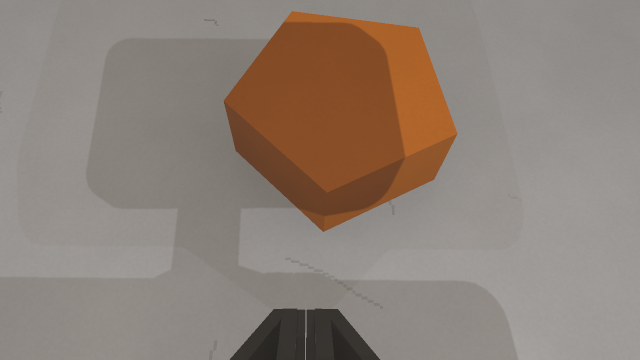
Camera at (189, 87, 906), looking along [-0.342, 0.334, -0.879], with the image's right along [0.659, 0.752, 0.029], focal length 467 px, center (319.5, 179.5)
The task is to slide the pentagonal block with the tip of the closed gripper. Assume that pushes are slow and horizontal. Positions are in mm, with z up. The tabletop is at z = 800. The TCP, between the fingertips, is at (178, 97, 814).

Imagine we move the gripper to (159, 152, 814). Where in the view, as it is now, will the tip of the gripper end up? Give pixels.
(427, 122)

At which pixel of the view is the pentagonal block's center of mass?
(340, 114)

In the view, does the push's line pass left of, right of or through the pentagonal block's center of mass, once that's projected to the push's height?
Right of it

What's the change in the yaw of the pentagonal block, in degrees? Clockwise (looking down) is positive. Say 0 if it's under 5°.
-24
